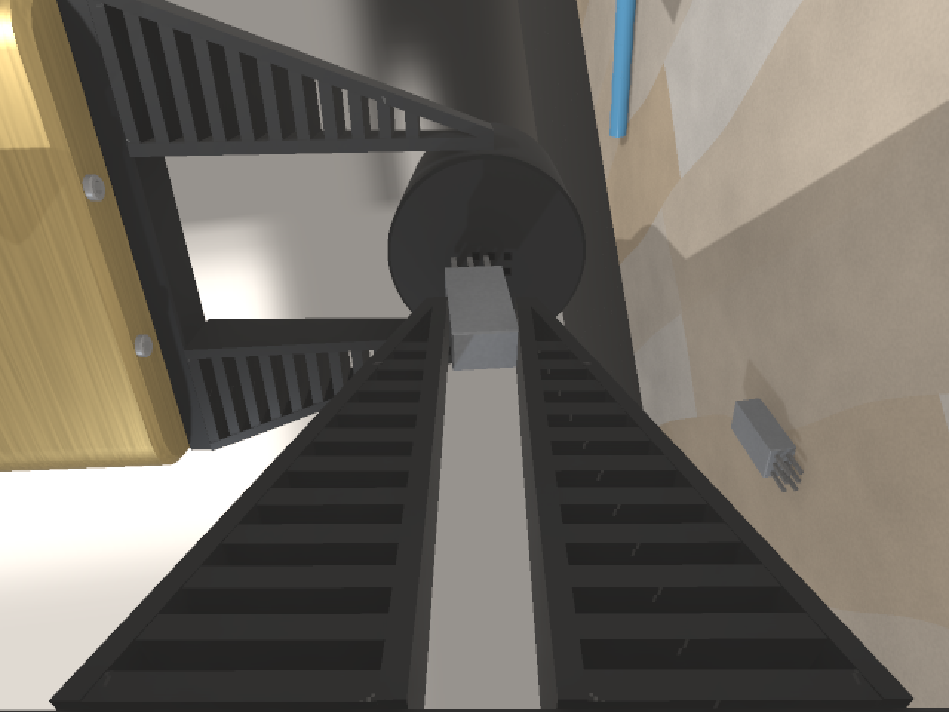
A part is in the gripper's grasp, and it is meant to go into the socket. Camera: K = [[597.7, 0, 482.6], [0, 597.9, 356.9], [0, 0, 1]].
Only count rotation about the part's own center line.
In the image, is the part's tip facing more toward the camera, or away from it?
Away

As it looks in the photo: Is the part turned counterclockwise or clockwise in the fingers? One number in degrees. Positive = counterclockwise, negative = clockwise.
-0.4

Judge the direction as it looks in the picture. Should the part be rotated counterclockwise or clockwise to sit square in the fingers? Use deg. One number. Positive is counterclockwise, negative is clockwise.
0.4
